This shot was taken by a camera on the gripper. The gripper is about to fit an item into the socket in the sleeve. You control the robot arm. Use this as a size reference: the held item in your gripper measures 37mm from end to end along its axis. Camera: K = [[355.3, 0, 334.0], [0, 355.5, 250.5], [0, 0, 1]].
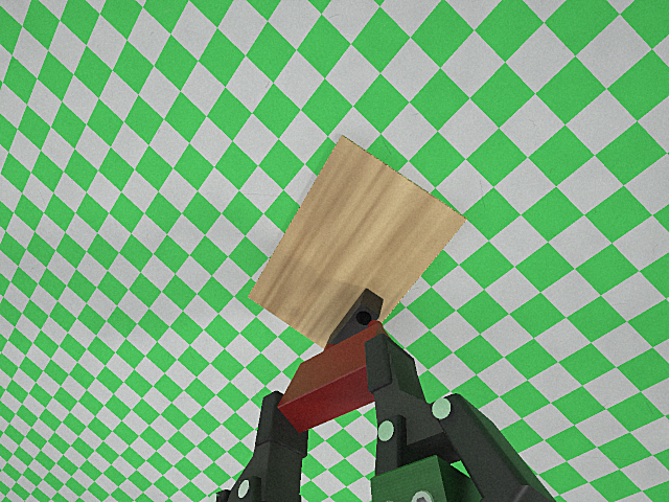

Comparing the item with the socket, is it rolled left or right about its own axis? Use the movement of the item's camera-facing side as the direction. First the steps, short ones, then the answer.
Across its leading end, its midline runs from [349, 332] to [357, 343]
Matched to the socket, that would run from [347, 333] to [359, 342]
So it's rolled about 21° right
Final answer: Right

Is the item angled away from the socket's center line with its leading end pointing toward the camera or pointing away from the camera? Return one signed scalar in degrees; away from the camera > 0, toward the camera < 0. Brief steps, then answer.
Leading end at [353, 337]
30 mm back along its center line: [336, 386]
If it were straight, that would be at [337, 385]
The difference has a component of 1.0 px away from the camera
At about 2.32 px/mm, that's 1.0 / 2.32 = 0.4 mm
Its rear end leans asin(0.4 / 30) = 1° that way, so its leading end points toward the camera
Final answer: -1

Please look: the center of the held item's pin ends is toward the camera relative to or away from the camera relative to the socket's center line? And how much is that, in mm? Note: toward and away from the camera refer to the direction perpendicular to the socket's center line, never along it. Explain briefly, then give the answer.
Leading end at [353, 337], socket at [349, 336]
Gap along the axis ≈ 4.7 mm
Pushed straight in, it lands at [355, 331]
Its miss has a component of 6.3 px toward the camera
Scale that way ≈ 1.96 px/mm
Offset = 6.3 / 1.96 = 3.2 mm
Final answer: Toward, 3.2 mm

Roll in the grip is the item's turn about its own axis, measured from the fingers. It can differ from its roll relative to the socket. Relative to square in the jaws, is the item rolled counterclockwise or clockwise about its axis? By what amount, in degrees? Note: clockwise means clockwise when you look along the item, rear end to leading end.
Clockwise, 1°

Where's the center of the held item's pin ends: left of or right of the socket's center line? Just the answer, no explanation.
Right

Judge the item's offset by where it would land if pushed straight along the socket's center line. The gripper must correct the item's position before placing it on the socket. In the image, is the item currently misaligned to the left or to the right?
To the right

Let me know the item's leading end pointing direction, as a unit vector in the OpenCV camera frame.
[0.24, -0.33, 0.91]

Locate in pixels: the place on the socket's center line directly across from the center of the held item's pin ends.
[347, 342]
